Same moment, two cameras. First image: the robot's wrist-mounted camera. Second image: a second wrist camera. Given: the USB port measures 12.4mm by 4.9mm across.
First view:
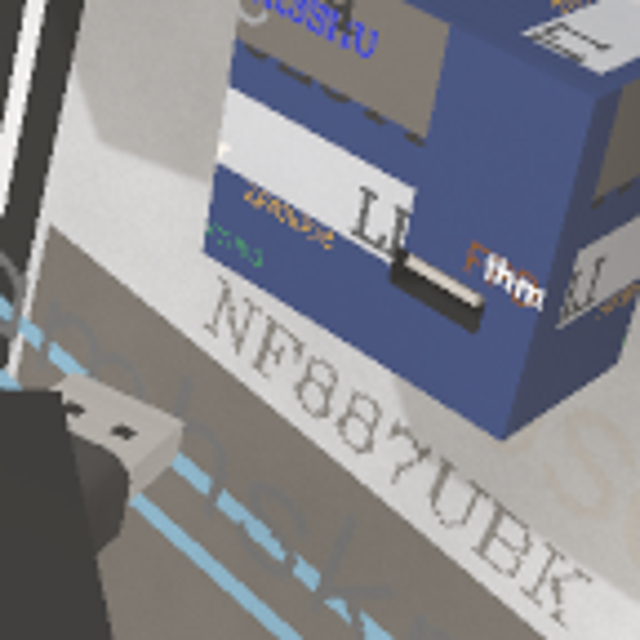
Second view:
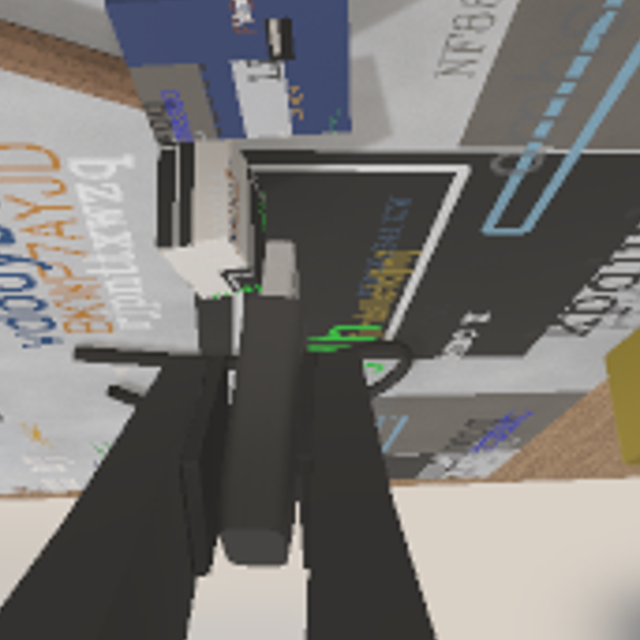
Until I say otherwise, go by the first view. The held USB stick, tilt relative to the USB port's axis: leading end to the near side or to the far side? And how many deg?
Far side, 13.5 degrees
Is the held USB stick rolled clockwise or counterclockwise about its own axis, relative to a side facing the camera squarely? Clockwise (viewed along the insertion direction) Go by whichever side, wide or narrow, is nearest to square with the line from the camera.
Counterclockwise
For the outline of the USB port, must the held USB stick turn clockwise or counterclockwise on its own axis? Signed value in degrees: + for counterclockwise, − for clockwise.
0.0
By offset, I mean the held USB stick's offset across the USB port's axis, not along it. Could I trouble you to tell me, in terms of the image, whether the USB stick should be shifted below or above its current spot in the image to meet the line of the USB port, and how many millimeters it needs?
Below, 3.7 mm
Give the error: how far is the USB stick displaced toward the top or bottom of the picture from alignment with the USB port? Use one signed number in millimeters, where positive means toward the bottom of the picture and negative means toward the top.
-3.7 mm
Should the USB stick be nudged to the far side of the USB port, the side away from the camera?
No
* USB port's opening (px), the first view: (436, 289)
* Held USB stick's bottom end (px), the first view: (125, 414)
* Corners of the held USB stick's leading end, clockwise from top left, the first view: (73, 369), (185, 420), (177, 460), (66, 409)
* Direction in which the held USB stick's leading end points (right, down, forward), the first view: [0.54, -0.41, 0.73]
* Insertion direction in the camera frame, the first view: [0.75, -0.37, 0.55]
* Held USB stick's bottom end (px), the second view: (282, 264)
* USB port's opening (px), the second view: (279, 40)
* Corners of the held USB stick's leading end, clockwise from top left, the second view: (266, 240), (293, 241), (298, 286), (272, 285)
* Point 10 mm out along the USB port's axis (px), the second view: (281, 85)
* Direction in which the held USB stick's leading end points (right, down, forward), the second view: [0.04, -0.79, 0.61]
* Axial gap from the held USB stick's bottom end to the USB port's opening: 43.4 mm
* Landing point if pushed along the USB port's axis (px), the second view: (275, 53)
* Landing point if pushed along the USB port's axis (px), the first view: (410, 264)
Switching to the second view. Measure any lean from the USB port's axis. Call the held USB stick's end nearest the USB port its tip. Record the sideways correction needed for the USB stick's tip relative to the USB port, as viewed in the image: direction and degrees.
Left, 5.9°
